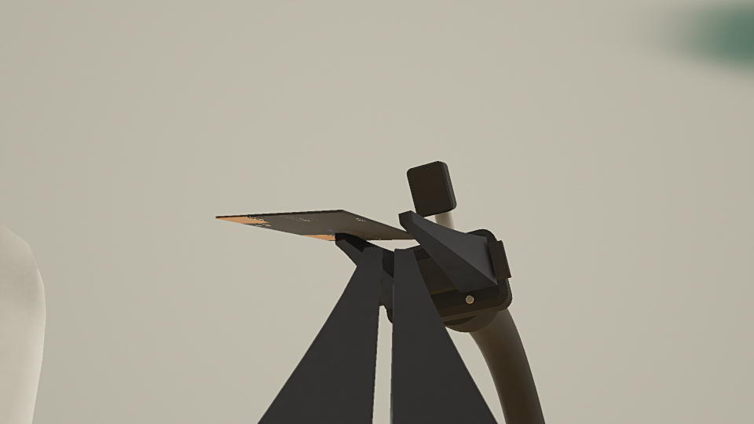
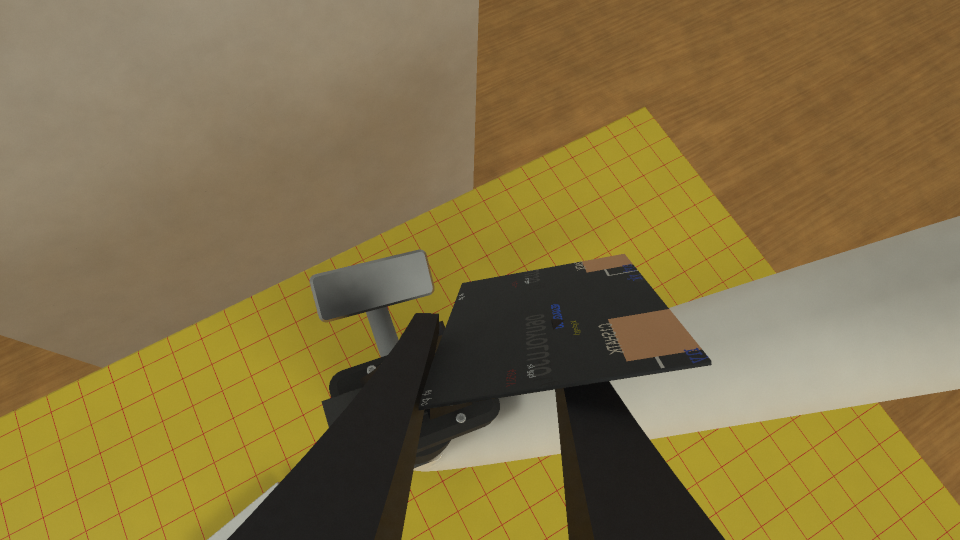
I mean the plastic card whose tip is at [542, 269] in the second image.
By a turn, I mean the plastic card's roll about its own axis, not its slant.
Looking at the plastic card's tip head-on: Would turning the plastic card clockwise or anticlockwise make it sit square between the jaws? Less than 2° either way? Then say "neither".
Anticlockwise
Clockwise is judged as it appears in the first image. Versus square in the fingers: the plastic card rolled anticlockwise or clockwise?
Clockwise
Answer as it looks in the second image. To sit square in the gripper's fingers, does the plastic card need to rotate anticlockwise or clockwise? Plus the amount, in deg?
Clockwise, 14°
